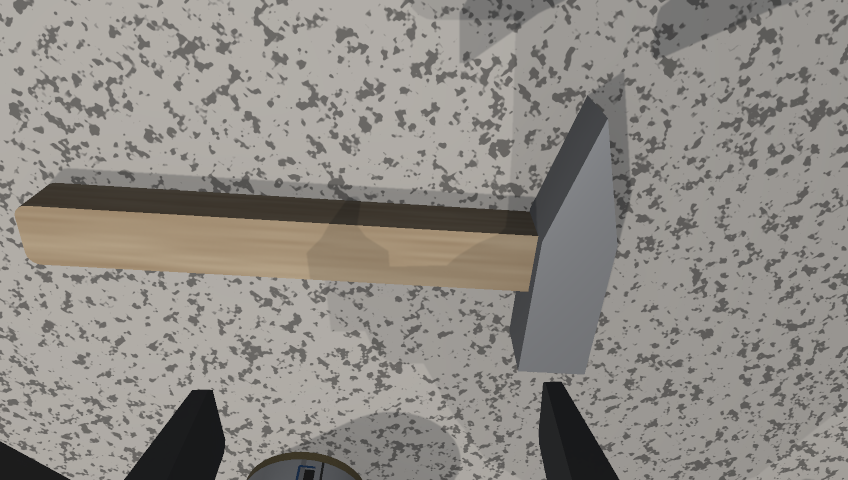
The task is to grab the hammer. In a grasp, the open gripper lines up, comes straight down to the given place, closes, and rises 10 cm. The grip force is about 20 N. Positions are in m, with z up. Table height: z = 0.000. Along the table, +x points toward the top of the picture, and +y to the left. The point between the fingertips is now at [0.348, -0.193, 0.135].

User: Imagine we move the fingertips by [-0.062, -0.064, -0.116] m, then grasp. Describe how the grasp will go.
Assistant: It's held firmly, and lifts cleanly.

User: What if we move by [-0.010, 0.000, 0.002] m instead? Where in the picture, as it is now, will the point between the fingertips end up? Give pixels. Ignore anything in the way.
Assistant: [380, 454]

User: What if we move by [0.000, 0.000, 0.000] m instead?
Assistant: [379, 409]

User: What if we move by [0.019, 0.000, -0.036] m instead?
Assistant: [387, 231]
